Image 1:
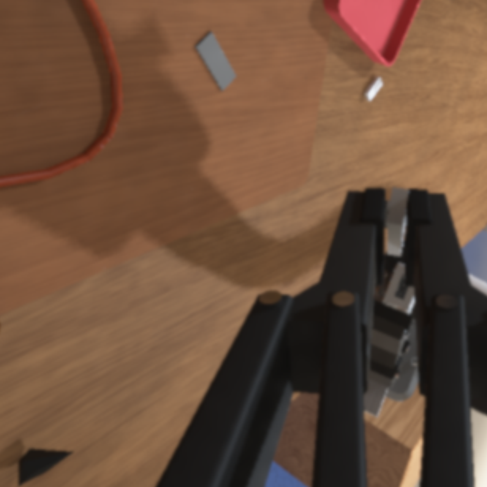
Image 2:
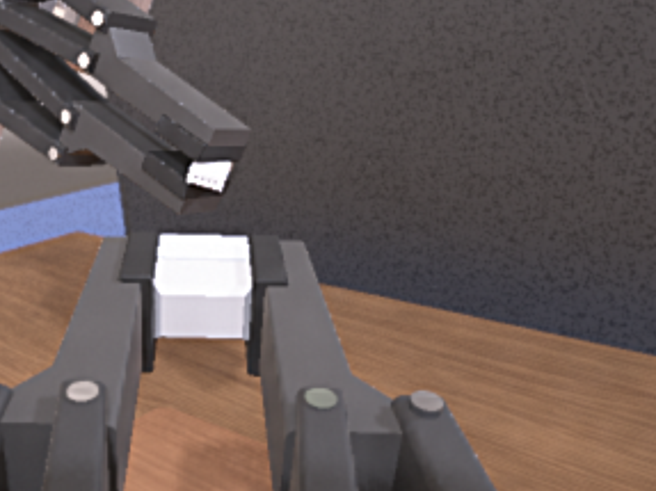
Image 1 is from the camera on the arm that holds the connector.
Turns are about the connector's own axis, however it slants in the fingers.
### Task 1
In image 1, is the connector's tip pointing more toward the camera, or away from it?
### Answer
away
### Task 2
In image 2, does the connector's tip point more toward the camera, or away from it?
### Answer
toward
